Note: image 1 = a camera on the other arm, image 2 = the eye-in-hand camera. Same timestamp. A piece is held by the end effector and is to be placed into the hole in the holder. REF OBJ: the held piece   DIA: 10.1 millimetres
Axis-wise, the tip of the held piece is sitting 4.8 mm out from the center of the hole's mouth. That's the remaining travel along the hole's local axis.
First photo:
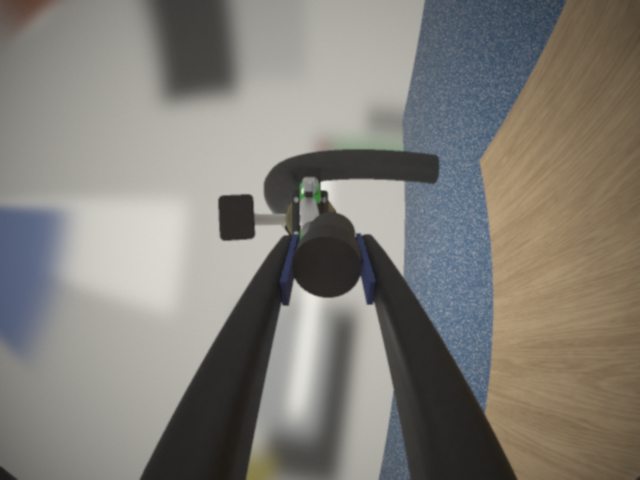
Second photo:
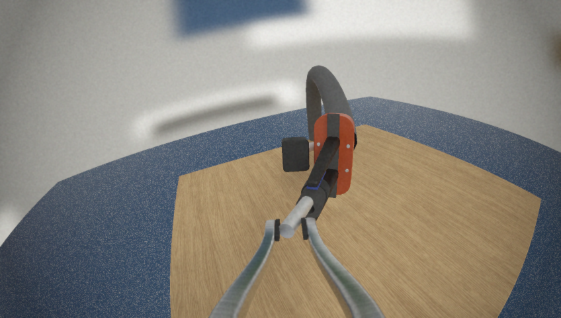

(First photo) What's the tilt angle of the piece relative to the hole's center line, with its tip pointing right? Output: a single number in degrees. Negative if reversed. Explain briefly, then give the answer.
Tip at [311, 231]
30 mm back along its center line: [309, 211]
If it were straight, that would be at [318, 212]
The difference has a component of 9.4 px left
At about 1.76 px/mm, that's 9.4 / 1.76 = 5.3 mm
Its tail end leans asin(5.3 / 30) = 10° that way, so its tip points right
So: +10
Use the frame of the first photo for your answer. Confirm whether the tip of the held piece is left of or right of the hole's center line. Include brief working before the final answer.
Tip at [311, 231], hole at [331, 234]
Gap along the axis ≈ 4.8 mm
Pushed straight in, it lands at [310, 235]
Its miss has a component of 20.5 px left
Scale that way ≈ 2.22 px/mm
Offset = 20.5 / 2.22 = 9.2 mm
So: left
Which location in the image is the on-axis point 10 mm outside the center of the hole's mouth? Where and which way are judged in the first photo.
[332, 227]
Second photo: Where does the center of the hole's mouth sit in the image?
[308, 208]
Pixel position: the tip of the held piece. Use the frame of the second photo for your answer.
[306, 202]
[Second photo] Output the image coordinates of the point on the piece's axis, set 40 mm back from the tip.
[288, 228]
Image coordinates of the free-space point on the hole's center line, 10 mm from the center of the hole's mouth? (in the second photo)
[304, 215]
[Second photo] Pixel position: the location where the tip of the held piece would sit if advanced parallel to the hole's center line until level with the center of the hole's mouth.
[308, 198]
